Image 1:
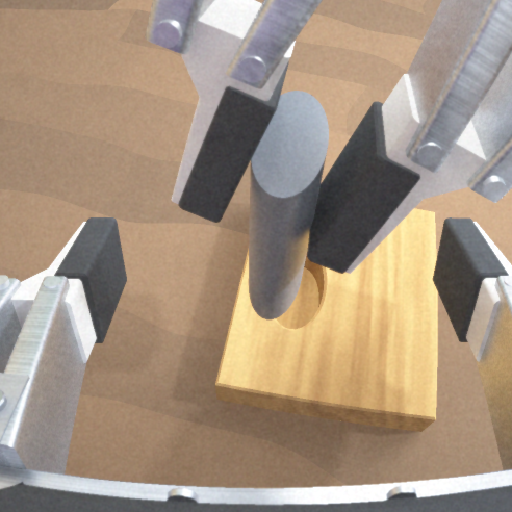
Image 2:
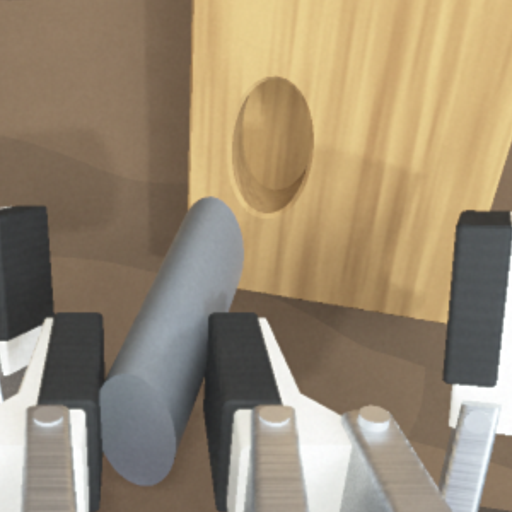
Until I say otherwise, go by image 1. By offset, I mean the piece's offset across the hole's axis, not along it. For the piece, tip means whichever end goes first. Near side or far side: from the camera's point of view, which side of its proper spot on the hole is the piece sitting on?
Near side
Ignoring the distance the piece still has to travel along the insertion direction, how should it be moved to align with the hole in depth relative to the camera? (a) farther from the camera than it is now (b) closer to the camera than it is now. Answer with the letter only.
a
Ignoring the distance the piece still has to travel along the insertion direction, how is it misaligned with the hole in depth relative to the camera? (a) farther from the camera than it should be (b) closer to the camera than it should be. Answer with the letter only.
b
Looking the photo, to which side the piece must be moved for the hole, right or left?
Right
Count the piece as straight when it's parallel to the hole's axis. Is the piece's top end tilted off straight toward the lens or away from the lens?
Toward the lens, 4 degrees.
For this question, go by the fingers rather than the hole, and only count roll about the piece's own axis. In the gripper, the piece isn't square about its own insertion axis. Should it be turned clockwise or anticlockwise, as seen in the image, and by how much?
clockwise, 3°
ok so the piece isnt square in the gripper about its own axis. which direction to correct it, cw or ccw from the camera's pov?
cw
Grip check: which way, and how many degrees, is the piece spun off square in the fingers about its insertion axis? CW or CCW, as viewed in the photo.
CCW 3°
